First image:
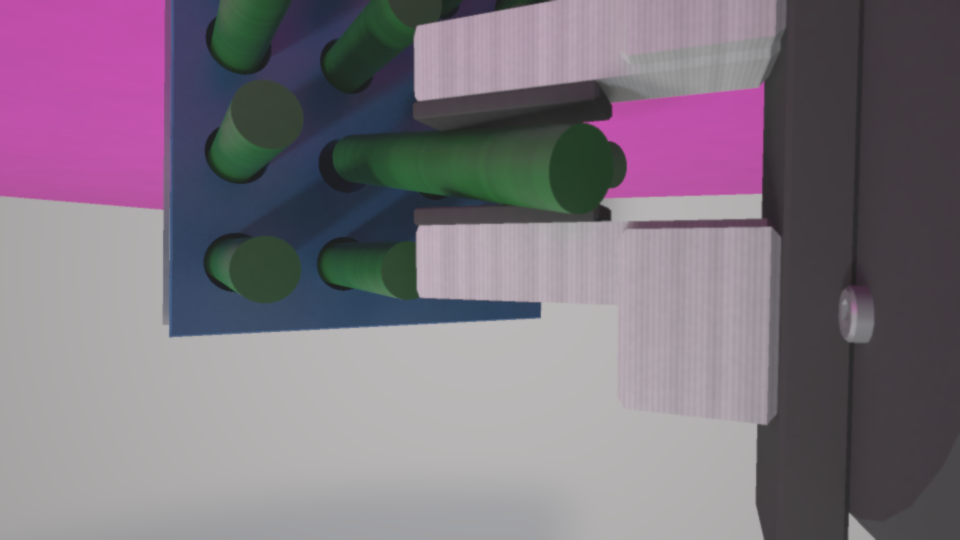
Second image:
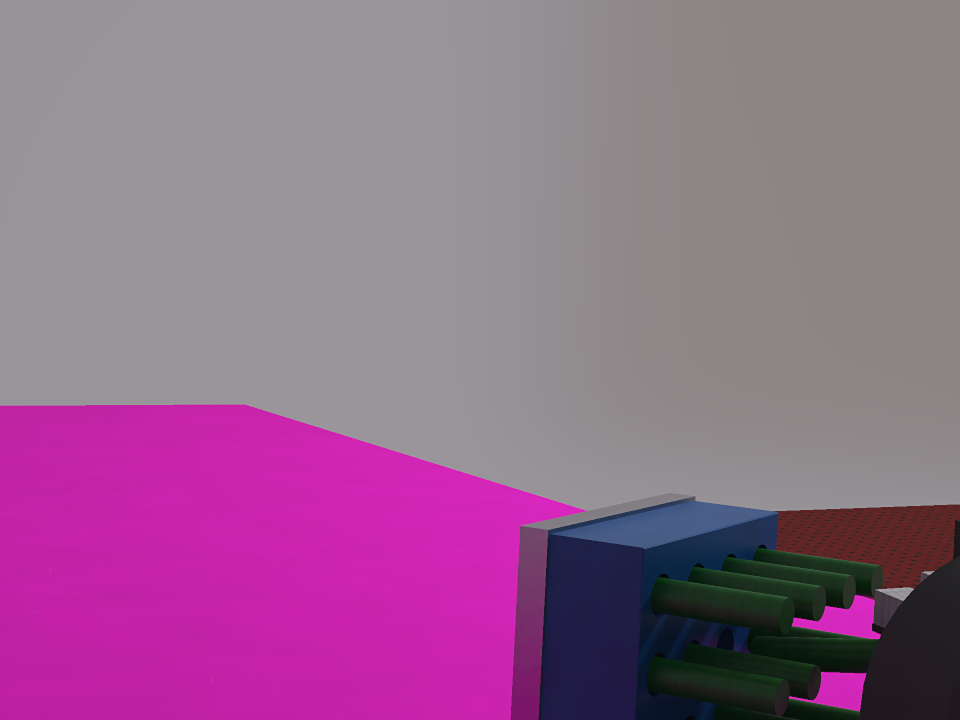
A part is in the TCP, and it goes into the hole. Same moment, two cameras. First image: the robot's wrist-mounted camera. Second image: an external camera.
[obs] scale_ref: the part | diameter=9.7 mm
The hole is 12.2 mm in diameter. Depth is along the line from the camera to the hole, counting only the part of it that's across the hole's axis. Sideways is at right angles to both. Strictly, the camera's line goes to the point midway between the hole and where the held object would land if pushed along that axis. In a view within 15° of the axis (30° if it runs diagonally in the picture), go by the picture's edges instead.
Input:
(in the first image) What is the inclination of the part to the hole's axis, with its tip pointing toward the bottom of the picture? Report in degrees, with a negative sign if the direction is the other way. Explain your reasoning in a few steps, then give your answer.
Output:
Tip at [355, 158]
50 mm back along its center line: [500, 165]
If it were straight, that would be at [478, 101]
The difference has a component of 67.2 px toward the bottom of the picture
At about 8.03 px/mm, that's 67.2 / 8.03 = 8.4 mm
Its rear end leans asin(8.4 / 50) = 10° that way, so its tip points toward the top of the picture
Answer: -10

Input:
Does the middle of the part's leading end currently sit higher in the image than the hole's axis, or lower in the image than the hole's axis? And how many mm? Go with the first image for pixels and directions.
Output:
Higher, 0.4 mm

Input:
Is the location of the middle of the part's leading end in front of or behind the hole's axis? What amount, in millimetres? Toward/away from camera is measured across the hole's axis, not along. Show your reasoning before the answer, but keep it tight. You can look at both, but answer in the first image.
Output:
The first image: tip at [355, 158], hole at [345, 165]
The second image: tip at [757, 653], hole at [725, 648]
Let g be the gap along the axis, d the offset away from the first image's camera, and s the offset downward in the first image
s ≈ -0.4 mm
In the first image it looks 2.4 mm out along the axis: 0.32 g + 0.95 d + 0.01 s = 2.4
In the second image it looks 9.5 mm out along the axis: 0.92 g - 0.3 d - 0.27 s = 9.5
Solving: g = 9.9 mm, d = -0.8 mm
Answer: In front, 0.8 mm
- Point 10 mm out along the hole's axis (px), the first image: [359, 159]
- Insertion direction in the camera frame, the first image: [-0.51, -0.04, 0.86]
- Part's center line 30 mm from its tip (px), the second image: [851, 655]
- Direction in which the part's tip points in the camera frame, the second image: [-0.80, 0.06, 0.60]
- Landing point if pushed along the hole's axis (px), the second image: [726, 647]
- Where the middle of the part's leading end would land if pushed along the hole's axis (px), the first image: [342, 165]

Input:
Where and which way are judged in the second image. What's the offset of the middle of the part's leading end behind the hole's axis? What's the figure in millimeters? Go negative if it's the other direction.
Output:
0.9

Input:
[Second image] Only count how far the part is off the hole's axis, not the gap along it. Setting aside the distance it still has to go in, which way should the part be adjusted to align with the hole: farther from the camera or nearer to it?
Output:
Nearer

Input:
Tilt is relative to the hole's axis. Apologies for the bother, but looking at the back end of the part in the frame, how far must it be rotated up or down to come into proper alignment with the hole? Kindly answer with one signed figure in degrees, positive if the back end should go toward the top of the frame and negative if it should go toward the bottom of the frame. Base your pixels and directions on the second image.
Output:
-7°

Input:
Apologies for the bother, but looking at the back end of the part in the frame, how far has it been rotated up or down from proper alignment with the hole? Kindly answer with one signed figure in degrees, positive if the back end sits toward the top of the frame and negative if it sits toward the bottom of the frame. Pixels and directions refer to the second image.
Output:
+7°
